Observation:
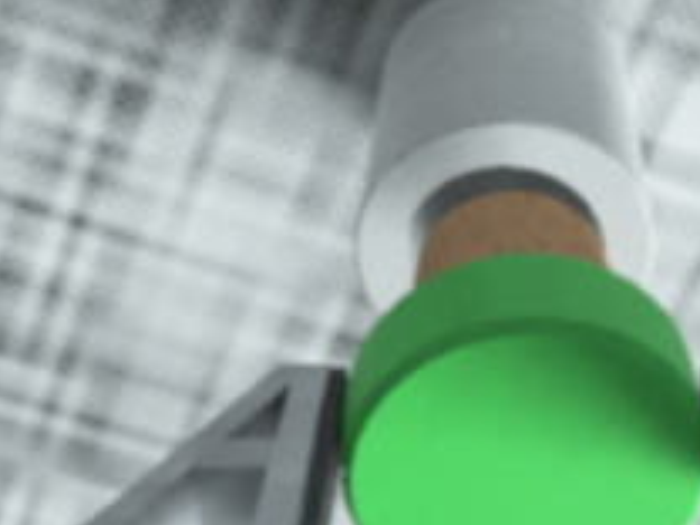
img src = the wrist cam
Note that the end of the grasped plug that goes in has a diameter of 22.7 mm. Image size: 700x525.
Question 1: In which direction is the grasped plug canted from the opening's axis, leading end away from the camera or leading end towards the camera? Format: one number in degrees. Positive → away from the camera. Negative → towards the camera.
0
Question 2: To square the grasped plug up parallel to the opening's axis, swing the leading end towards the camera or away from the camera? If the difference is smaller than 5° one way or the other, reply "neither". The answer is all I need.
neither
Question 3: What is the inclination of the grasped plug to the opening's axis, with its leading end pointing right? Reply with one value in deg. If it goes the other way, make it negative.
-3
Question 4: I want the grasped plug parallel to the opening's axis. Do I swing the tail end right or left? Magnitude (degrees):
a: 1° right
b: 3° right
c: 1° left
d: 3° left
d
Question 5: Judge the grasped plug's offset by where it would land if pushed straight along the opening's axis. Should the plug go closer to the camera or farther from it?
Farther
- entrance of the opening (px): x=504, y=252
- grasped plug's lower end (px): x=511, y=273
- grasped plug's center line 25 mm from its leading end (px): x=526, y=450
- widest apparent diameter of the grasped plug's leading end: 190 px
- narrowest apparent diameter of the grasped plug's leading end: 158 px
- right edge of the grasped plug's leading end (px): x=605, y=270
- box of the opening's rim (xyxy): [404, 166, 605, 334]
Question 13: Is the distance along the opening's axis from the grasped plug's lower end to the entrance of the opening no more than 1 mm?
no
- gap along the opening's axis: 12.5 mm
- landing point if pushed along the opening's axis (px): x=511, y=204
